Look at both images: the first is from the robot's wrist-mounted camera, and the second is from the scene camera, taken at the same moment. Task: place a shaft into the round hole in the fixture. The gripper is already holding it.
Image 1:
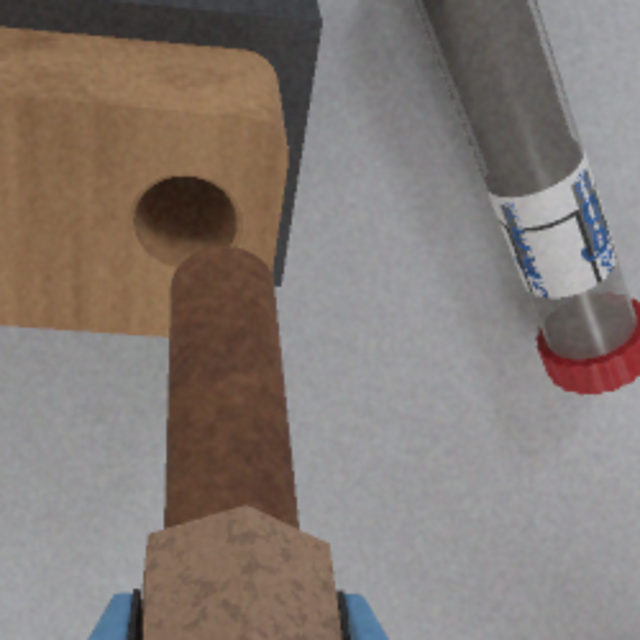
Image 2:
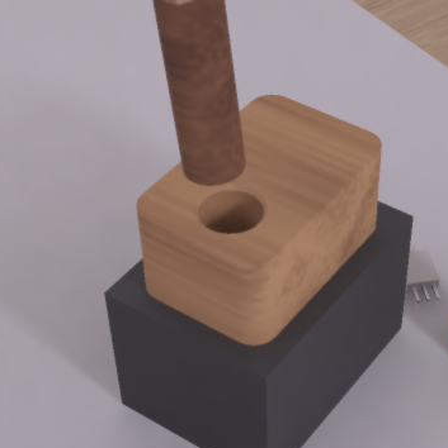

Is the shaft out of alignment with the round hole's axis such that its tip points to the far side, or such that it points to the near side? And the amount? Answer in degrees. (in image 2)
near side, 2 deg
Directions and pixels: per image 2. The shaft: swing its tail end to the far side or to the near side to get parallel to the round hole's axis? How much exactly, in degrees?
near side, 2 deg
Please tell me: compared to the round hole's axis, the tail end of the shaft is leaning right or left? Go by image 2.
left
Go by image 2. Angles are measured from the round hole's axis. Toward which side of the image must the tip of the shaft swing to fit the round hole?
Left
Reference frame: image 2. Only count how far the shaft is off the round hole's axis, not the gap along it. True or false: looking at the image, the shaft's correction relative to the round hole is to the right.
True
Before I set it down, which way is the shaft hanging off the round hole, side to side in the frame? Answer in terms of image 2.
Left
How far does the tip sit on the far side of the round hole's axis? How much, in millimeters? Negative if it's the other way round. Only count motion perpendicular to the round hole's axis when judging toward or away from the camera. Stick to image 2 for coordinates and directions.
-4.9
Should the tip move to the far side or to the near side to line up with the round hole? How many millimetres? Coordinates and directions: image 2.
far side, 4.9 mm
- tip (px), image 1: (222, 289)
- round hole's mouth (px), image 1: (185, 226)
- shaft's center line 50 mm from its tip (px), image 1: (232, 556)
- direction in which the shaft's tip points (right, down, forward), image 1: [-0.03, -0.68, 0.73]
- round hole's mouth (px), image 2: (230, 209)
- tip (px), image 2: (214, 165)
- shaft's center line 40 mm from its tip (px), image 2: (192, 25)
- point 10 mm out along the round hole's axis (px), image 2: (229, 179)
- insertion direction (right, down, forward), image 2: [0.00, 0.69, 0.72]
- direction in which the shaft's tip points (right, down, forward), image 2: [0.08, 0.71, 0.70]
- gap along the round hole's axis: 18.9 mm
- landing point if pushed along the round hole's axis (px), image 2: (217, 222)
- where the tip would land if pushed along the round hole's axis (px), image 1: (221, 228)
